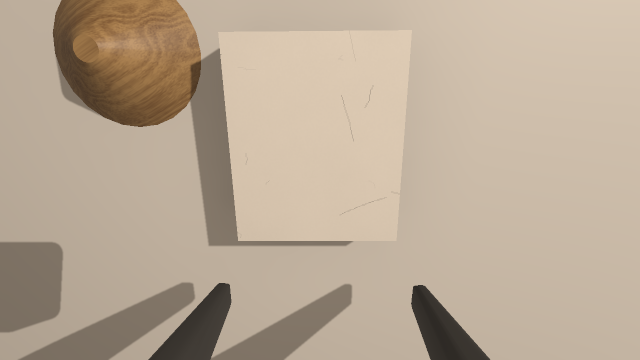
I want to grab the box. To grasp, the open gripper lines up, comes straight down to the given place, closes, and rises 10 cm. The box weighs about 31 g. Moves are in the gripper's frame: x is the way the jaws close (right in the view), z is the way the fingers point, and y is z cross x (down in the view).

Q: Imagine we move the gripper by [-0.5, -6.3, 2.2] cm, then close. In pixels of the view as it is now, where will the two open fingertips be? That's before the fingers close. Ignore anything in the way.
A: [222, 142] and [401, 144]

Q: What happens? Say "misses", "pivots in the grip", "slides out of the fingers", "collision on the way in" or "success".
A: success

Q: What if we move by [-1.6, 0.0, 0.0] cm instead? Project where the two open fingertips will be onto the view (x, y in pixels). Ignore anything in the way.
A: [194, 293] and [375, 295]

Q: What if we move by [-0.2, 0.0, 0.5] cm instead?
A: [228, 286] and [403, 287]

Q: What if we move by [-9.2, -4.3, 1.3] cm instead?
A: [23, 190] and [203, 192]
